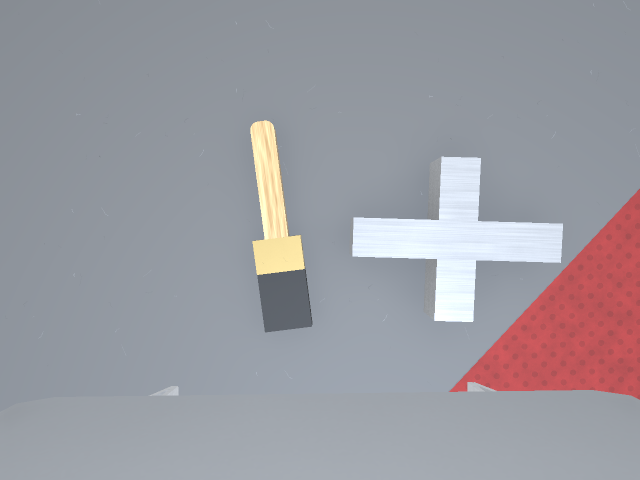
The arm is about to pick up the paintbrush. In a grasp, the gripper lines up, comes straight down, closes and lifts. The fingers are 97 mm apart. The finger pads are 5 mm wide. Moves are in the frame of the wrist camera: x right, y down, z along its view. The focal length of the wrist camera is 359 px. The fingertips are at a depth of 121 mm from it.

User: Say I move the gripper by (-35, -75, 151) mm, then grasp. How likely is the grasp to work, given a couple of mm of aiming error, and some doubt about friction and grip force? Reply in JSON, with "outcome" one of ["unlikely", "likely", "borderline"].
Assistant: {"outcome": "borderline"}

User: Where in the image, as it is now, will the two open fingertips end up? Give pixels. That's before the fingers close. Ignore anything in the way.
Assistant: (211, 209) and (339, 207)

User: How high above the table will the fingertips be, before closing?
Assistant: 13 mm

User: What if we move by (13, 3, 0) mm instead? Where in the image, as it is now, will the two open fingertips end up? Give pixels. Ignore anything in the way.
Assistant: (217, 400) and (506, 396)

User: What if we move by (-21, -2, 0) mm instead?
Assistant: (115, 386) and (404, 382)

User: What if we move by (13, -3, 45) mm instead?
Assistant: (243, 344) and (455, 341)

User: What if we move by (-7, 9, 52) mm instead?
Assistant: (206, 365) and (407, 363)

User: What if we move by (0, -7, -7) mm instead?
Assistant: (169, 381) and (476, 377)

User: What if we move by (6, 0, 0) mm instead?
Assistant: (196, 392) and (485, 389)

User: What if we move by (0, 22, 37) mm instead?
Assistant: (211, 406) and (432, 404)

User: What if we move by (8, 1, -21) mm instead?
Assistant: (176, 428) and (525, 424)
